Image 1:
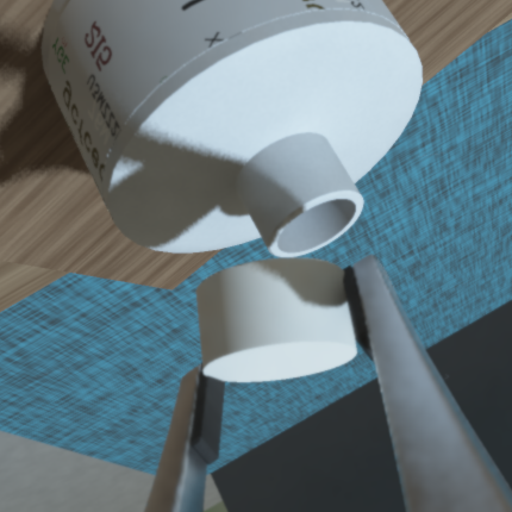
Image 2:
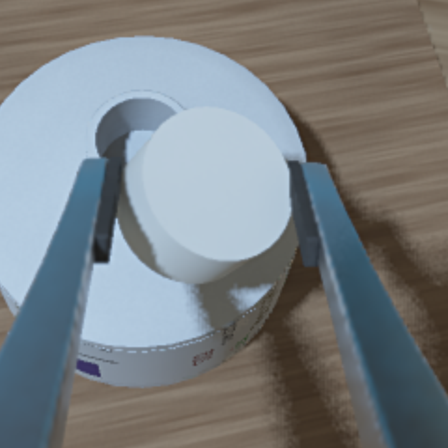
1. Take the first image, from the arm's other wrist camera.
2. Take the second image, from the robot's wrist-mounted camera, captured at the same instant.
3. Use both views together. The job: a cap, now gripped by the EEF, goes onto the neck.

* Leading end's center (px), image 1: (271, 283)
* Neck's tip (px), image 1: (317, 226)
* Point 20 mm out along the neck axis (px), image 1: (368, 316)
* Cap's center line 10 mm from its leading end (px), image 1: (278, 343)
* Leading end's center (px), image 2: (187, 209)
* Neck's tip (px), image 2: (141, 137)
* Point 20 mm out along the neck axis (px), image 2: (138, 83)
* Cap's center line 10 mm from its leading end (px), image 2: (211, 188)
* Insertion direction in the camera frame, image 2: [-0.09, 0.48, 0.87]
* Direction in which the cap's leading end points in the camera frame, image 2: [-0.43, 0.42, 0.80]
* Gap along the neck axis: 12 mm
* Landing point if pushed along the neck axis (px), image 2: (185, 236)
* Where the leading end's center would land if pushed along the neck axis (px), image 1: (238, 222)
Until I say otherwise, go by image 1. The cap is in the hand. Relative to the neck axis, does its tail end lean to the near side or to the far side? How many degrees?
Far side, 2.5 degrees
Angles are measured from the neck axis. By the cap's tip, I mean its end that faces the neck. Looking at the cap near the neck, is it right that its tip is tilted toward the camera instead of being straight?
Yes
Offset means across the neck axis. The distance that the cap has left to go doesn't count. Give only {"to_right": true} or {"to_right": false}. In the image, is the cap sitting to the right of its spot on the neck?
{"to_right": false}
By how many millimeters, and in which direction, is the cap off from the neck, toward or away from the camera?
17 mm toward the camera
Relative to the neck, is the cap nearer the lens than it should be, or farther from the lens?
Nearer
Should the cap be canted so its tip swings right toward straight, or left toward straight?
Left
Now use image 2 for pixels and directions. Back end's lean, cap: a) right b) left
a
